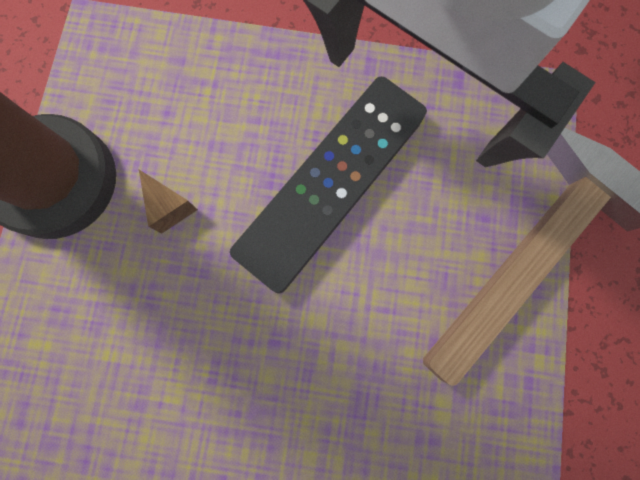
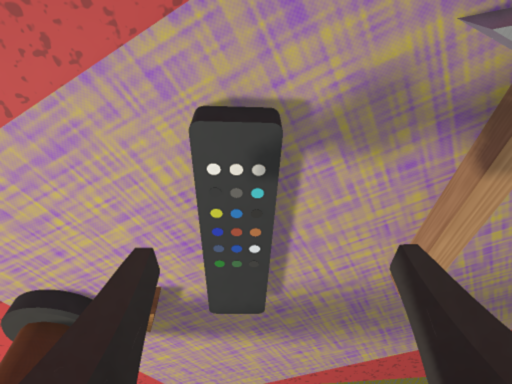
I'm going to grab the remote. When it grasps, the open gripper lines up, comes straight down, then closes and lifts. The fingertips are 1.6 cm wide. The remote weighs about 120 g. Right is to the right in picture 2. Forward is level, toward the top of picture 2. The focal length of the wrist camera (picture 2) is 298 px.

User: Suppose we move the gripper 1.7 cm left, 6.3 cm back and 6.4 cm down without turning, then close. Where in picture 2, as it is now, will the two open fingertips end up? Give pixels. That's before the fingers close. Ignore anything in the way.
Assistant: (173, 244) and (311, 242)

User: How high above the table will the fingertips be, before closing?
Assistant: 0.7 cm

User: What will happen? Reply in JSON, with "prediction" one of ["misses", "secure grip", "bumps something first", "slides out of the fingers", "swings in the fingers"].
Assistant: {"prediction": "secure grip"}

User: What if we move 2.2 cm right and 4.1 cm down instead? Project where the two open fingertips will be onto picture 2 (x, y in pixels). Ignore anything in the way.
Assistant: (218, 195) and (406, 193)

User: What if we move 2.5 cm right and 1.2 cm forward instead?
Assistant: (215, 239) and (466, 236)
